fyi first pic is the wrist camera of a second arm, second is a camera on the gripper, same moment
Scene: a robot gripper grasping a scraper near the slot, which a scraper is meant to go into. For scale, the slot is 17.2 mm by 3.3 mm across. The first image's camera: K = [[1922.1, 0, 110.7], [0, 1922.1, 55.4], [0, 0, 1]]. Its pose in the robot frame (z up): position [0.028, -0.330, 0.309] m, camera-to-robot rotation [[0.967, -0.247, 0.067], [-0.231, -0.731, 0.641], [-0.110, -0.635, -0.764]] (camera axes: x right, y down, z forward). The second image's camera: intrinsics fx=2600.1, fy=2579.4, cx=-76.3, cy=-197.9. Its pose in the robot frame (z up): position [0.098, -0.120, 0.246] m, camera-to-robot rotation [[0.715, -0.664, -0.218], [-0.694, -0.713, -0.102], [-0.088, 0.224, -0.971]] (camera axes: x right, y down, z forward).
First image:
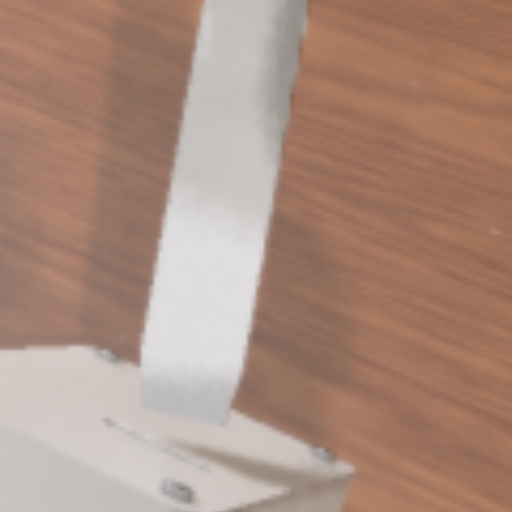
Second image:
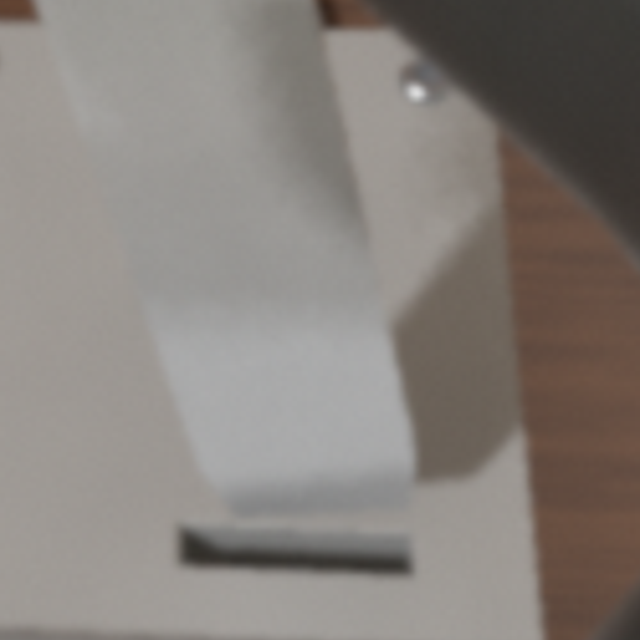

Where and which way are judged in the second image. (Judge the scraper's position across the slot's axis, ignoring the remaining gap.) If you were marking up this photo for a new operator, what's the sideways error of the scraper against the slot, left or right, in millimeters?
Right, 1.5 mm

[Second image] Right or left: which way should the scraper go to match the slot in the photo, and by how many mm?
Left, 1.5 mm

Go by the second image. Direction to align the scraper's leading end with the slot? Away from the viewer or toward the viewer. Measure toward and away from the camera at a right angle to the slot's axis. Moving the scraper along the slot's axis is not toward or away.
Toward

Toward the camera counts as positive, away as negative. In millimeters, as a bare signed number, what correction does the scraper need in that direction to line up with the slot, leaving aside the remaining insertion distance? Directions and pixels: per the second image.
1.0

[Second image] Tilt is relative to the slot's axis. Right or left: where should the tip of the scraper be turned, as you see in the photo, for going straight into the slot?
left

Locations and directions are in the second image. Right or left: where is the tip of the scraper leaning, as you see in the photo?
right
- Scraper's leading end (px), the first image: (182, 416)
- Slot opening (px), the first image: (158, 445)
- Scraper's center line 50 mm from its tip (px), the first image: (245, 64)
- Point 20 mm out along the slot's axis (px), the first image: (208, 311)
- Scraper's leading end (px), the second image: (321, 509)
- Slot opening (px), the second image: (296, 548)
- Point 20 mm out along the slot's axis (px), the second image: (312, 417)
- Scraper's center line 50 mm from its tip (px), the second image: (211, 124)
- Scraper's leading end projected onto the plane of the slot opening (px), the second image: (317, 540)
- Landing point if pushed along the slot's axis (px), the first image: (169, 449)
